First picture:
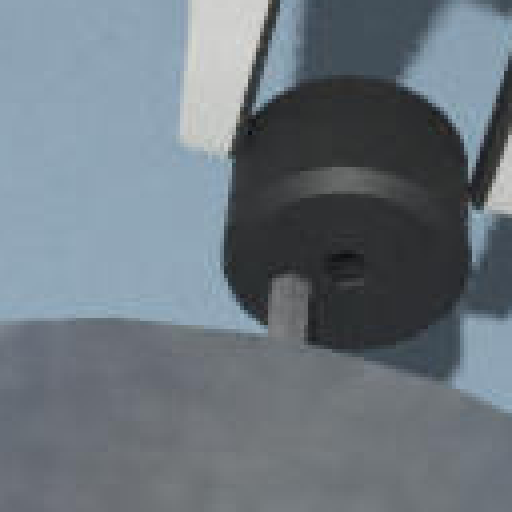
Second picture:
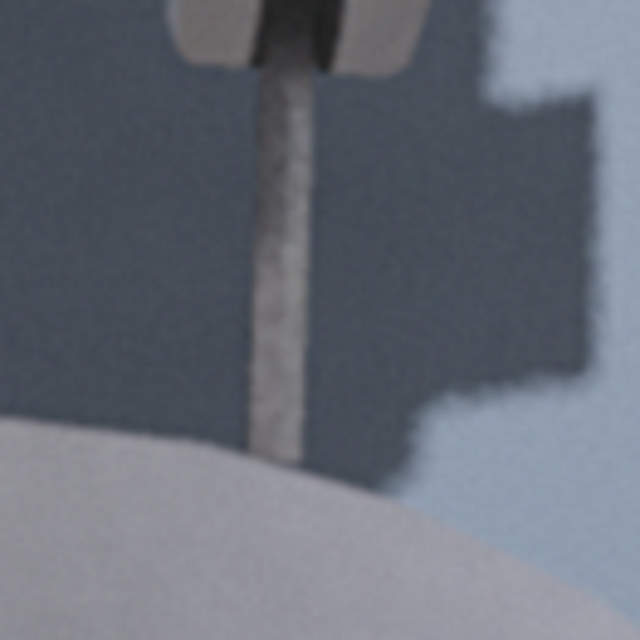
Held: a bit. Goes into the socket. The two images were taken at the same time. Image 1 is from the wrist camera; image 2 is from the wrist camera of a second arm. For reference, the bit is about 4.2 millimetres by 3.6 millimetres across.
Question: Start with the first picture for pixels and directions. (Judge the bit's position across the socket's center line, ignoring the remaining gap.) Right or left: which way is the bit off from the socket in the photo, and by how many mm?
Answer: Left, 5 mm

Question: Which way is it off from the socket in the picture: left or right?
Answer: Left
